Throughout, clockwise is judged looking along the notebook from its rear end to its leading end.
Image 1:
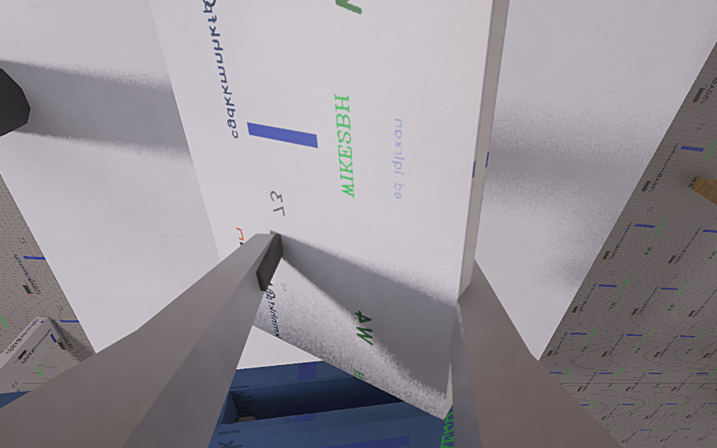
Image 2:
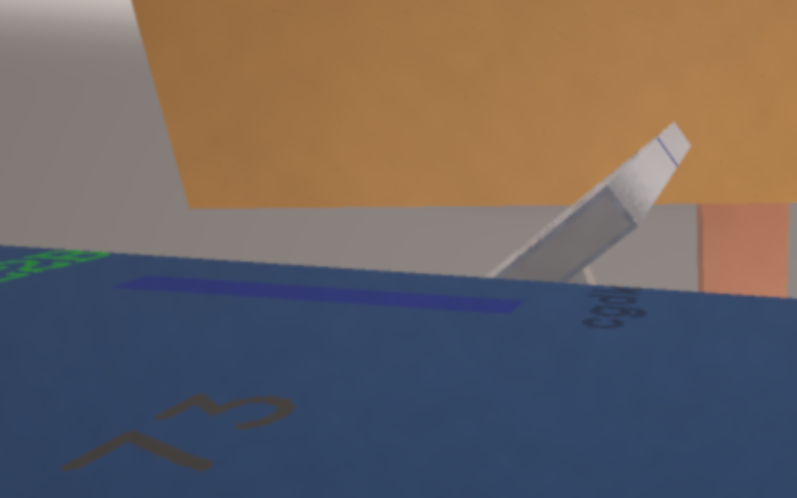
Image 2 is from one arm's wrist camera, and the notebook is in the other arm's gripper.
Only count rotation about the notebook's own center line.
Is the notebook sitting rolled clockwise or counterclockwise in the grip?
clockwise
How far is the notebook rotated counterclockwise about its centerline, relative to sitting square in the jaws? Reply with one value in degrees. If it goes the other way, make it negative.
-28.5
